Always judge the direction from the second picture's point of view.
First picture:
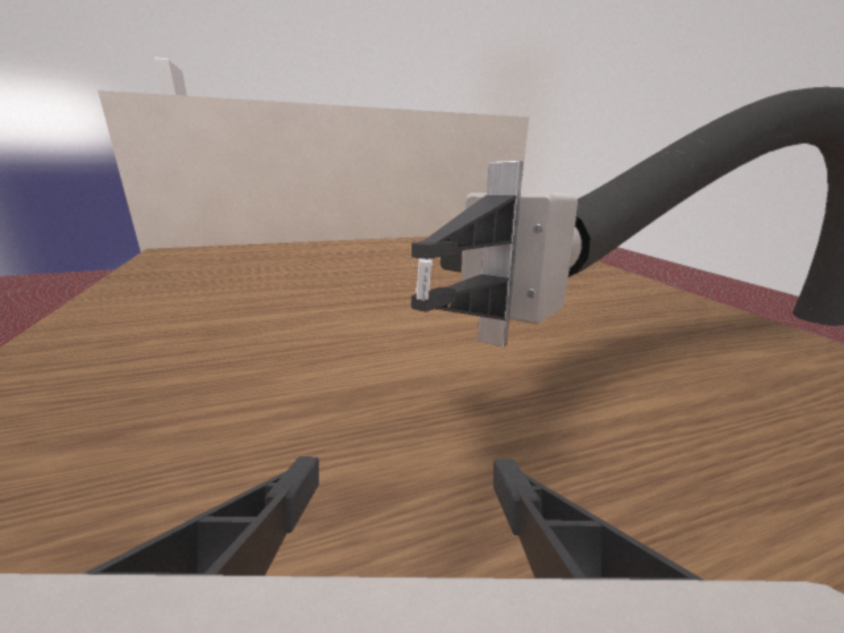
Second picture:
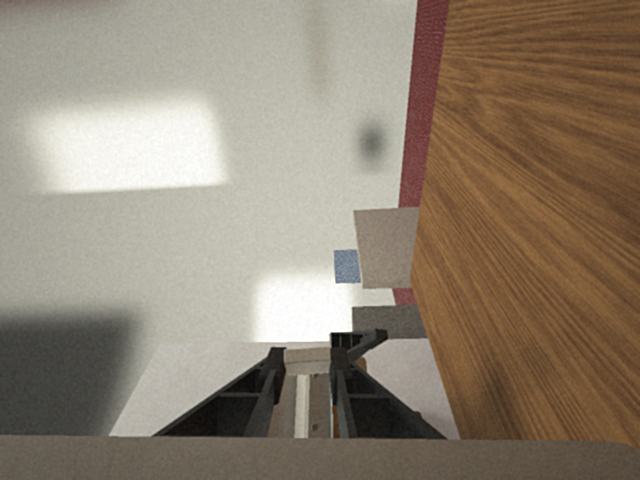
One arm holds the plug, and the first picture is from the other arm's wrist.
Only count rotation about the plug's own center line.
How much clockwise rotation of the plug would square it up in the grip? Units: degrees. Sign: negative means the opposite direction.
5
